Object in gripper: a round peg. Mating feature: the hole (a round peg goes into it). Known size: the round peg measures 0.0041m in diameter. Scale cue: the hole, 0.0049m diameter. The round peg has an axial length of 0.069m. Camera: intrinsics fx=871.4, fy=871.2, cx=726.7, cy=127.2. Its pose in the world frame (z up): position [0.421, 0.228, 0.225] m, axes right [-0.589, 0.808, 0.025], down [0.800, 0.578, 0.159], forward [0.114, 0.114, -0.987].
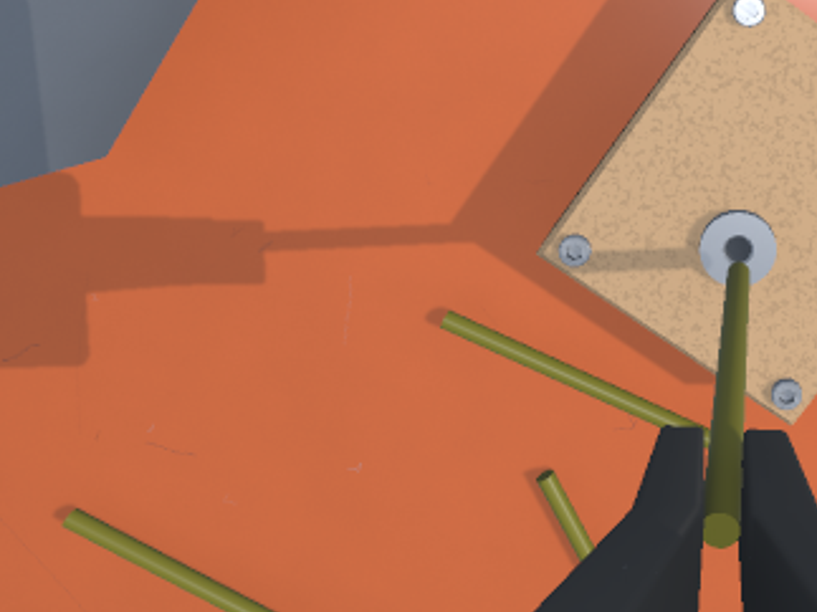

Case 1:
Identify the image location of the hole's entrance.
(738, 250)
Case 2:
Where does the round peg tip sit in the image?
(738, 272)
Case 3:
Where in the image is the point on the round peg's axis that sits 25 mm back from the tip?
(734, 334)
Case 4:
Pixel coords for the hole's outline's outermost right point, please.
(751, 248)
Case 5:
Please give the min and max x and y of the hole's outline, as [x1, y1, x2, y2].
[725, 237, 751, 262]
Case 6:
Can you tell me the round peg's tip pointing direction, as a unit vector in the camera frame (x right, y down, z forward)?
[0.04, -0.22, 0.98]
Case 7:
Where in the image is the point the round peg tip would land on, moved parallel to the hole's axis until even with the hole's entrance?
(737, 261)
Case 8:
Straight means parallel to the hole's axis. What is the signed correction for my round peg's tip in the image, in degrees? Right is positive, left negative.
-4°
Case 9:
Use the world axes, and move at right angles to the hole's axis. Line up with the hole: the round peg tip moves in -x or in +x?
-x
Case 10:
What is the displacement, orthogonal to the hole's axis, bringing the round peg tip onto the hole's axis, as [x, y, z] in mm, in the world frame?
[-1.9, -1.2, 0.0]
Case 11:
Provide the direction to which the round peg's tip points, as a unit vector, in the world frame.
[-0.08, 0.02, -1.00]
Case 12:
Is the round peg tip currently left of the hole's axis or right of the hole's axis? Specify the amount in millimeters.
0.4 mm left
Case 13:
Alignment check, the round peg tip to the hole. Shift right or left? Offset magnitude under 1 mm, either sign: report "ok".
ok
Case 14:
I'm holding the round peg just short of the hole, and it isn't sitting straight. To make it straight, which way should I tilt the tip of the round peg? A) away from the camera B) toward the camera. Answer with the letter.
A
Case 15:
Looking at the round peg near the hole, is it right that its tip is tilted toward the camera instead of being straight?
Yes
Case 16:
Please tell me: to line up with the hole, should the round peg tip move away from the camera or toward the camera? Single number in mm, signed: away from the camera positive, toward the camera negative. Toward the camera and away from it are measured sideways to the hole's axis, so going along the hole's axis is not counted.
-2.2
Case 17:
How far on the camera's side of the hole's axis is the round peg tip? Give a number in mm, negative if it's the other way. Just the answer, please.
-2.2
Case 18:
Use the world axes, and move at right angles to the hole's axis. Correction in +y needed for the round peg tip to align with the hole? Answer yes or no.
no
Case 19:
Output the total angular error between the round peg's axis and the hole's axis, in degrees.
5
